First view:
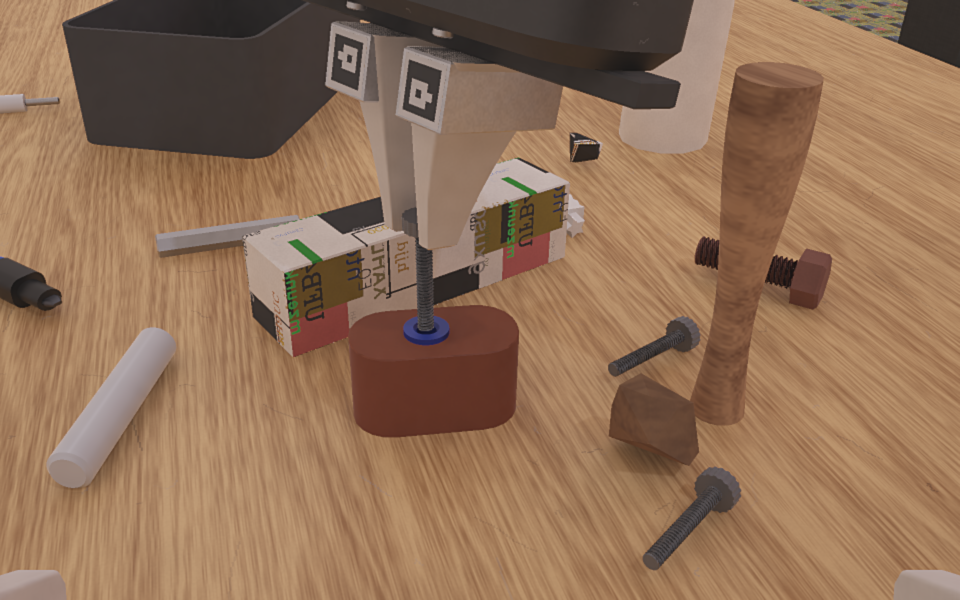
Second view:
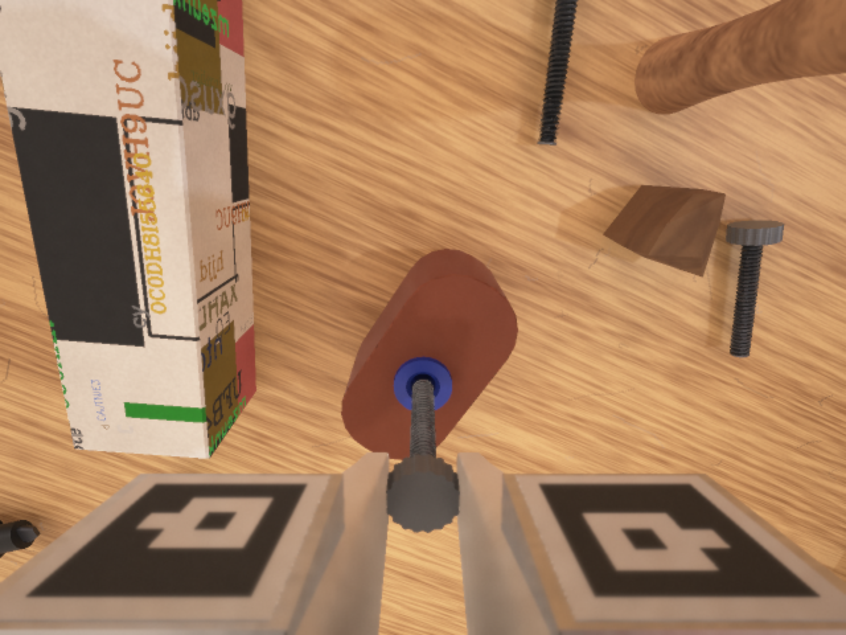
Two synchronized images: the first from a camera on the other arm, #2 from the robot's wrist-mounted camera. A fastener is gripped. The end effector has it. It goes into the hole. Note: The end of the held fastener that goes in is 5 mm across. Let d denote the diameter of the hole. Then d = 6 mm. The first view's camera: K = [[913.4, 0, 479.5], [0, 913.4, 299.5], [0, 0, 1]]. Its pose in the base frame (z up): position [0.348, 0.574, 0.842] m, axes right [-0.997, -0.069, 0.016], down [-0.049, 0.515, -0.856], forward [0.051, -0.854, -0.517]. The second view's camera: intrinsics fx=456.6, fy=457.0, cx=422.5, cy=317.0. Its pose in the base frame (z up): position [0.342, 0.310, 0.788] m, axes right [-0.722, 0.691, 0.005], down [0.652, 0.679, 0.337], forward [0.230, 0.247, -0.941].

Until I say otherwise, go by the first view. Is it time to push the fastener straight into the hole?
Yes. It's lined up and straight, so guide it straight in.
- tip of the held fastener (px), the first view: x=425, y=327
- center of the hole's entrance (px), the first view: x=426, y=327
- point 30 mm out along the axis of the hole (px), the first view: x=424, y=237
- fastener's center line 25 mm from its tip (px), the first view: x=424, y=253
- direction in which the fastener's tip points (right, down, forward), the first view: [-0.01, 0.86, 0.51]
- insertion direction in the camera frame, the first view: [-0.02, 0.86, 0.52]
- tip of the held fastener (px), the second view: x=422, y=388
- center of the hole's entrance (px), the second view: x=423, y=387
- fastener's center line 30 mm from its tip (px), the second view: x=422, y=473
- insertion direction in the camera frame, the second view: [0.00, -0.34, 0.94]
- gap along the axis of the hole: 0.2 mm
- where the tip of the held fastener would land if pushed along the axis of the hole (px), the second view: x=422, y=388
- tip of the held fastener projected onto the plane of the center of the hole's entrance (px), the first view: x=425, y=327
